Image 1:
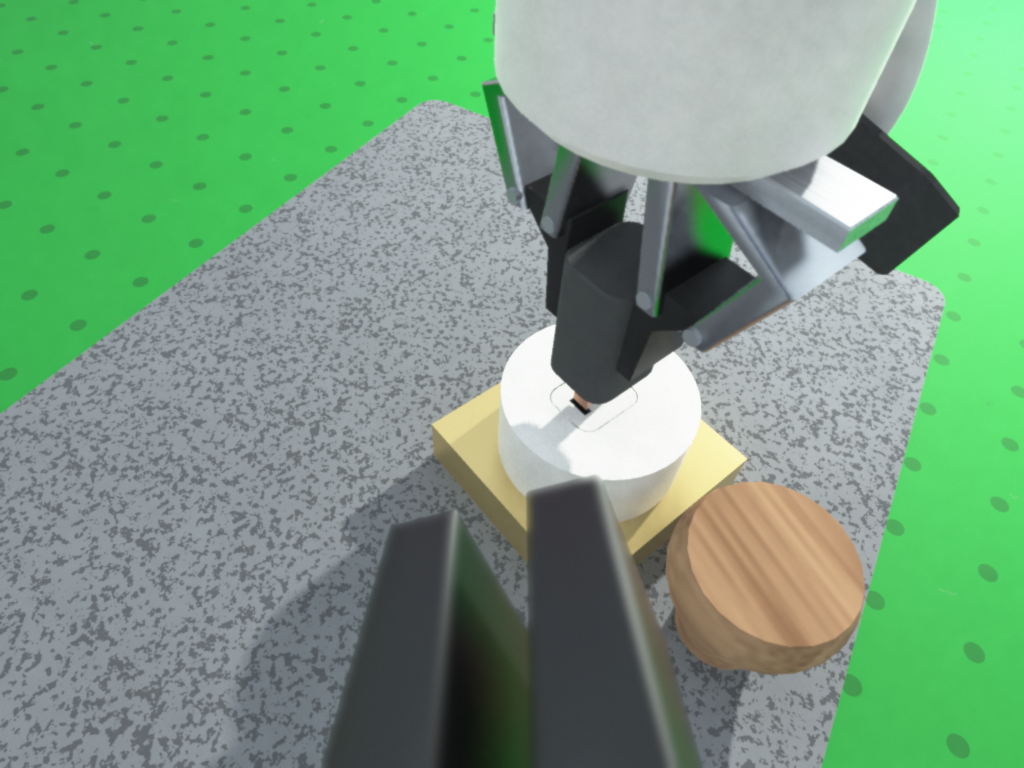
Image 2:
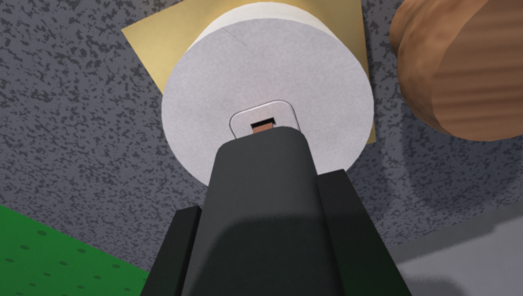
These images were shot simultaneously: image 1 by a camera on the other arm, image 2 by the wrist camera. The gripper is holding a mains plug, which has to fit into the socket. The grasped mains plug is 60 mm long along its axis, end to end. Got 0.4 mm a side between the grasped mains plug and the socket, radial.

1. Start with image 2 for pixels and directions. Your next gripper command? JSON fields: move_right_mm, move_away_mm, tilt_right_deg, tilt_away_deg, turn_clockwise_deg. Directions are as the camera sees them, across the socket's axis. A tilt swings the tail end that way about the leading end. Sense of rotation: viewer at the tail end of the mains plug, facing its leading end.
{"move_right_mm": 0.0, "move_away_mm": 0.1, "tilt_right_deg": 0, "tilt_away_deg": 0, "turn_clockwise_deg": 0}
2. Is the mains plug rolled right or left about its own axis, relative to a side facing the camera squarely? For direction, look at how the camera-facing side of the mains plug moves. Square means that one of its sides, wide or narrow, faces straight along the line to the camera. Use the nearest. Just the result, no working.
left
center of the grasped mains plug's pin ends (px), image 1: (594, 394)
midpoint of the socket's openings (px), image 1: (594, 396)
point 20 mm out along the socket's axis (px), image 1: (603, 358)
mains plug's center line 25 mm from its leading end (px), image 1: (606, 344)
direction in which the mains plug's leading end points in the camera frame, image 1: [-0.05, 0.62, 0.78]
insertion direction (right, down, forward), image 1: [-0.05, 0.62, 0.78]
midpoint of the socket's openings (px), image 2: (269, 139)
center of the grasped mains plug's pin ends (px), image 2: (269, 141)
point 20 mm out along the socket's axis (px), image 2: (271, 181)
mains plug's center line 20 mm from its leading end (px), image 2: (271, 185)
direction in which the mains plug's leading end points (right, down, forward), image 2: [0.01, -0.60, 0.80]
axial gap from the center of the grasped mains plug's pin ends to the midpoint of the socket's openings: 1.4 mm
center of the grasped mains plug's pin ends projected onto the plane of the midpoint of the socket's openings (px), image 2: (269, 139)
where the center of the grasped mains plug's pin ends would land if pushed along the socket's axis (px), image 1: (594, 396)
